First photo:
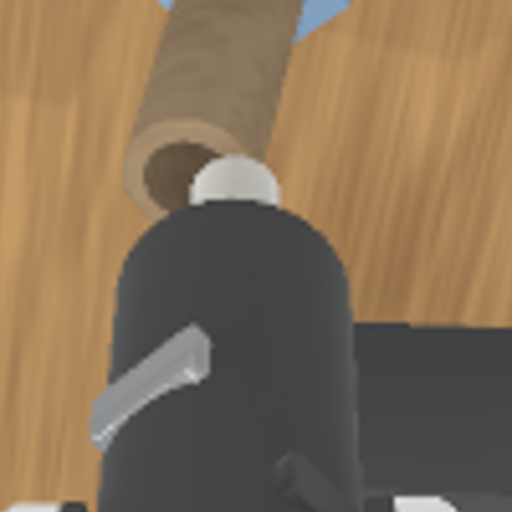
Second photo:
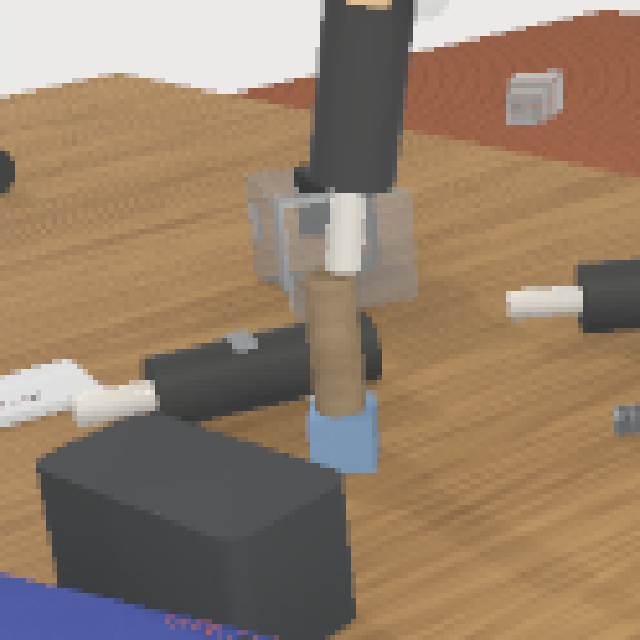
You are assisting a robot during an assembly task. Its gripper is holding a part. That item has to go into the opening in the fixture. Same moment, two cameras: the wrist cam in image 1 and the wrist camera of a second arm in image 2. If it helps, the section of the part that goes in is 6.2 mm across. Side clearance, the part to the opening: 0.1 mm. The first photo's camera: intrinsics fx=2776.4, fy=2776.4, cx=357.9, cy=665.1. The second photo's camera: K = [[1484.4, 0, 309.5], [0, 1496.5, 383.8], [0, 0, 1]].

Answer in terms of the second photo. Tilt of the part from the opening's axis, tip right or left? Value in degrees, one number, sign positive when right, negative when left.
-11
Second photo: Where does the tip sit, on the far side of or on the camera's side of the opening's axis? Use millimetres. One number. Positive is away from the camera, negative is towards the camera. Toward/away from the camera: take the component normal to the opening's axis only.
-2.4
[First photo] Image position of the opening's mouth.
(189, 181)
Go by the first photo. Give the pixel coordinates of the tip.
(235, 192)
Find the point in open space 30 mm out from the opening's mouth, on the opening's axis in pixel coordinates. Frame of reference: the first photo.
(113, 453)
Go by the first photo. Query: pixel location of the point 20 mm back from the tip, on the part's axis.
(233, 337)
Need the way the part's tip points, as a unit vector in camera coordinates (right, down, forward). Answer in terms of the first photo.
[-0.03, -0.60, 0.80]
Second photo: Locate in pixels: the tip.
(342, 268)
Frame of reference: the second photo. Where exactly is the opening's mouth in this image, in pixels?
(328, 272)
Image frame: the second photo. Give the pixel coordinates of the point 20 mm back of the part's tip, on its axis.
(353, 156)
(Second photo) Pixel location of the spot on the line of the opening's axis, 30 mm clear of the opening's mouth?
(311, 104)
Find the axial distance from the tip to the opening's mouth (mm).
1.3
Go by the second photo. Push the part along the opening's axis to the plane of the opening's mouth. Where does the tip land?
(342, 275)
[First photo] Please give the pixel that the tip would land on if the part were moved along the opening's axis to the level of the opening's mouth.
(238, 181)
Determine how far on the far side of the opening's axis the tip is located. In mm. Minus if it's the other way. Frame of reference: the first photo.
-1.1
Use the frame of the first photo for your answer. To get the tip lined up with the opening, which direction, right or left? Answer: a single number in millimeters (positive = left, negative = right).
3.3
